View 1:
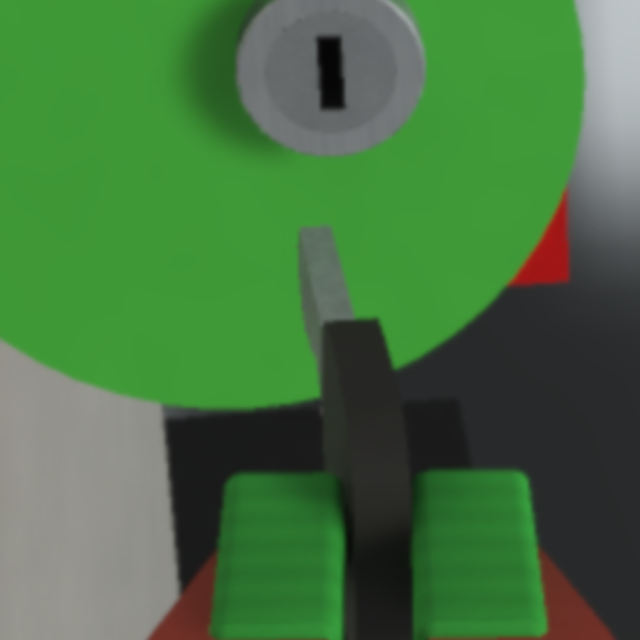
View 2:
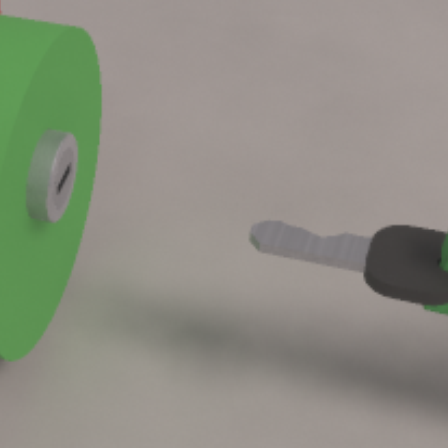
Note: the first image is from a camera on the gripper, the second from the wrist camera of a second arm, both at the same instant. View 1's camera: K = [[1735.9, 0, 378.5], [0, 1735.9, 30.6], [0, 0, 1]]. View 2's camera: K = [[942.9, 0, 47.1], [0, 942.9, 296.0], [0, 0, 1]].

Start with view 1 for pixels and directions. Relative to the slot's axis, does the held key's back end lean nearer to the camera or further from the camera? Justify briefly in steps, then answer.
Tip at (313, 258)
30 mm back along its center line: (354, 439)
If it were straight, that would be at (321, 466)
The difference has a component of 22.9 px nearer to the camera
At about 11.71 px/mm, that's 22.9 / 11.71 = 2.0 mm
Its back end leans asin(2.0 / 30) = 4° that way, so its tip points further from the camera
=> nearer
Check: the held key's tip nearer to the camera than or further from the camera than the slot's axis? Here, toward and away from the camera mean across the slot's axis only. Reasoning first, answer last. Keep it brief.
View 1: tip at (313, 258), slot at (330, 73)
View 2: tip at (251, 232), slot at (63, 178)
Let g be the gap along the axis, d the offset away from view 1's camera, and s the offset to the right in view 1
s ≈ -2.8 mm
In view 1 it looks 16.1 mm out along the axis: 0.4 g + 0.92 d + 0.02 s = 16.1
In view 2 it looks 43.7 mm out along the axis: 0.96 g + 0.19 d - 0.18 s = 43.7
Solving: g = 45.4 mm, d = -2.2 mm
=> nearer
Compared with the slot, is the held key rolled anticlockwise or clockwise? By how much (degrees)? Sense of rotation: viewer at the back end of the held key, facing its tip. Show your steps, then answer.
Across its tip, its midline runs from (297, 259) to (328, 257)
Matched to the slot, that would run from (297, 260) to (328, 257)
So it's rolled about 2° clockwise
=> clockwise, 2°
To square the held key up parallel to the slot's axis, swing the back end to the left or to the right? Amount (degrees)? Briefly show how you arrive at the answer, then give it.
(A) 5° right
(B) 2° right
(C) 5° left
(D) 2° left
Tip at (313, 258)
30 mm back along its center line: (354, 439)
If it were straight, that would be at (321, 466)
The difference has a component of 34.9 px to the right
At about 14.02 px/mm, that's 34.9 / 14.02 = 2.5 mm
Its back end leans asin(2.5 / 30) = 5° that way, so its tip points to the left
=> C
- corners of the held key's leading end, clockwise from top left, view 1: (297, 245), (327, 243), (328, 271), (298, 273)
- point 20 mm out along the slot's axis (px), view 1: (336, 151)
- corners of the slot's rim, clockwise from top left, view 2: (69, 162), (70, 171), (57, 195), (57, 186)
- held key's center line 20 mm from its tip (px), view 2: (342, 249)
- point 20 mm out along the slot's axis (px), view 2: (145, 195)
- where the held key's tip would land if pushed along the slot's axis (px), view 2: (61, 192)
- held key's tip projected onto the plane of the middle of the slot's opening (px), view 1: (305, 58)
